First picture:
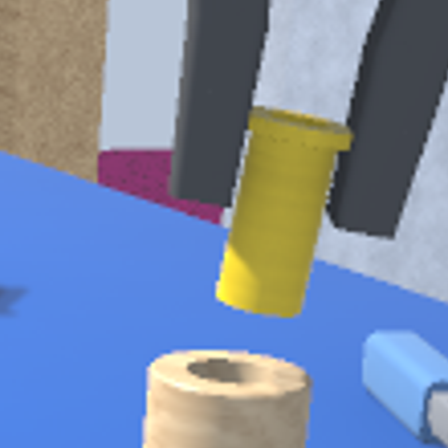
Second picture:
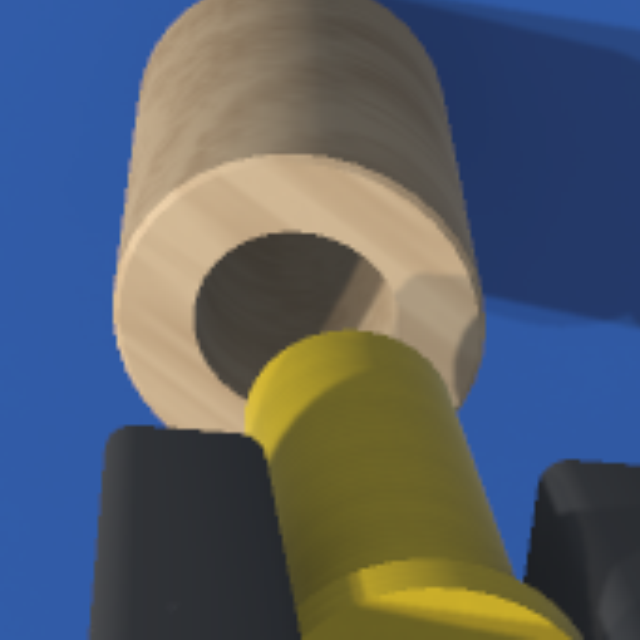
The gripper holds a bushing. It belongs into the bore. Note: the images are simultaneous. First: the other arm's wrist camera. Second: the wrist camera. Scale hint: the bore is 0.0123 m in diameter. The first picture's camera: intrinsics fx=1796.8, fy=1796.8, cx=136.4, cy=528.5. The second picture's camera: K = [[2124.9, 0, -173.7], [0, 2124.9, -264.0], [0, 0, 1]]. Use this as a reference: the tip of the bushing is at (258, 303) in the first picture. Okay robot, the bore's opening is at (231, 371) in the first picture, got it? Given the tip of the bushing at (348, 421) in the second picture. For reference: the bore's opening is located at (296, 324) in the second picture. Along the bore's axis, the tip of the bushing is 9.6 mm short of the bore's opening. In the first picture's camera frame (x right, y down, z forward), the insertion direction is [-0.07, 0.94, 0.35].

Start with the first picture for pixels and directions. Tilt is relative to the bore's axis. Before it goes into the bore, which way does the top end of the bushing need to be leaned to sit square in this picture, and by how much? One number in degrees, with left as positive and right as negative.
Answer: 7°
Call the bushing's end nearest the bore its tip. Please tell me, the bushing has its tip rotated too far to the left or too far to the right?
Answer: Too far to the left.
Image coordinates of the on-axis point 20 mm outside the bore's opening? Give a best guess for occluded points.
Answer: (245, 224)
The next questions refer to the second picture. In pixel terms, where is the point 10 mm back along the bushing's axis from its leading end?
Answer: (379, 533)
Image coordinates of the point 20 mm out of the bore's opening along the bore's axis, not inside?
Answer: (302, 524)
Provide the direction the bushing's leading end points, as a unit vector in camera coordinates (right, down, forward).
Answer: [0.08, -0.27, 0.96]
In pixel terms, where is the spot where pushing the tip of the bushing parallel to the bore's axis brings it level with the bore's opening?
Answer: (342, 332)
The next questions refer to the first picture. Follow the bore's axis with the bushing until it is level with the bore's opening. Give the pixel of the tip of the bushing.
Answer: (251, 373)
